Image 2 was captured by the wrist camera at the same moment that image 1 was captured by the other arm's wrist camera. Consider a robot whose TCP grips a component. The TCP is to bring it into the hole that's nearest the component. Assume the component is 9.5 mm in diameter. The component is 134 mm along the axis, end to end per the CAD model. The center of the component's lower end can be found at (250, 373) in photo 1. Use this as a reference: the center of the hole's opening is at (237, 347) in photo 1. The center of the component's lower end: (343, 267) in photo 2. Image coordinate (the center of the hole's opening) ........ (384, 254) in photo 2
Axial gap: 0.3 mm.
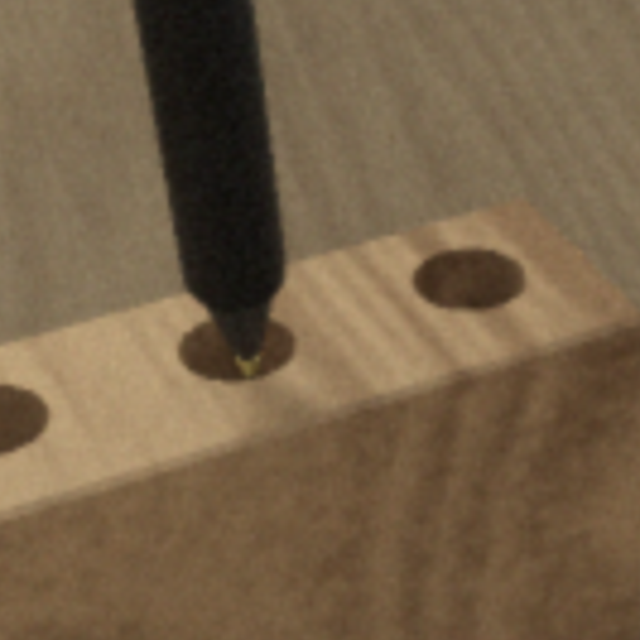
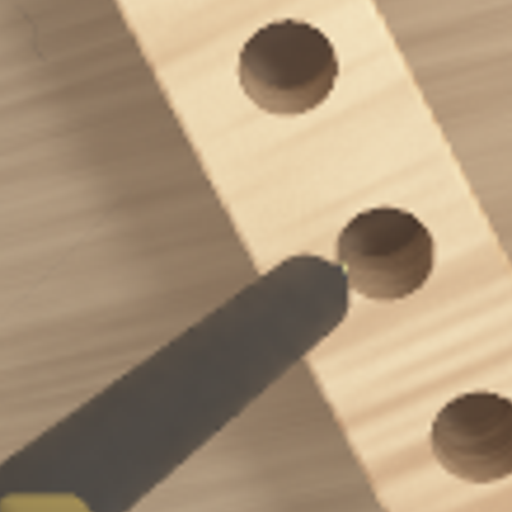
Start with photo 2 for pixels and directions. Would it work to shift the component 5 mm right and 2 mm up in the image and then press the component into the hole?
Not yet. Tilt the component's back end 17° right, pivoting on its leading end. Then make that move, and push it straight in.
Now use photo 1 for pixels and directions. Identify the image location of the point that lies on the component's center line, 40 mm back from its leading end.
(203, 71)
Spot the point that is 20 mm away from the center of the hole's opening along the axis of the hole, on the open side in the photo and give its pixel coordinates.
(221, 166)
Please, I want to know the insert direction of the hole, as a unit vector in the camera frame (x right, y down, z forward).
[0.02, 0.80, 0.61]
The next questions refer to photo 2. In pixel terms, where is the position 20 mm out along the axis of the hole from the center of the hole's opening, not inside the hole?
(394, 296)
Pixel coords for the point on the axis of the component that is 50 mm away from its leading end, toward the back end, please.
(208, 374)
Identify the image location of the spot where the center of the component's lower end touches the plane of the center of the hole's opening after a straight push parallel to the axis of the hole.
(343, 266)
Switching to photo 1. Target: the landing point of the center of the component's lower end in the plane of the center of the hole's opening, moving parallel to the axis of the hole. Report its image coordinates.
(250, 375)
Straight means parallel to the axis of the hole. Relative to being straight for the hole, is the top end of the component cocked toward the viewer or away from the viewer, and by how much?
Toward the viewer, 17°
